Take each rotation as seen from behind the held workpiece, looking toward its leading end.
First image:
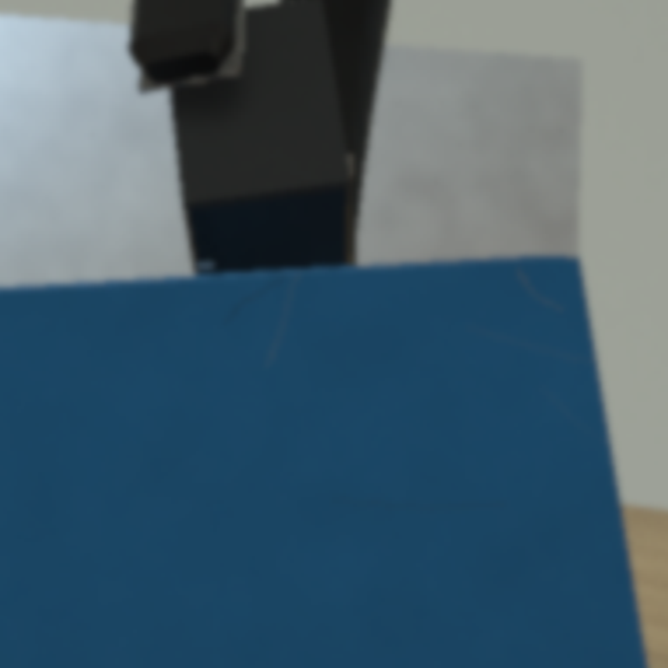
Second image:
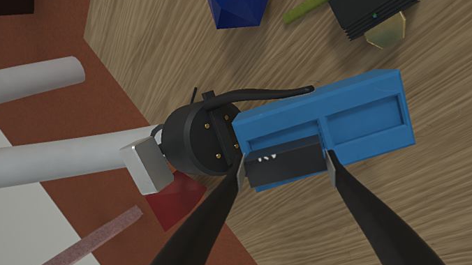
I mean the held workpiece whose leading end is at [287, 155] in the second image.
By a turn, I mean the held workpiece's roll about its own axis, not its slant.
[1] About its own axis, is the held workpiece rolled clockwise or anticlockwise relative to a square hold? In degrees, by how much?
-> anticlockwise, 13 degrees
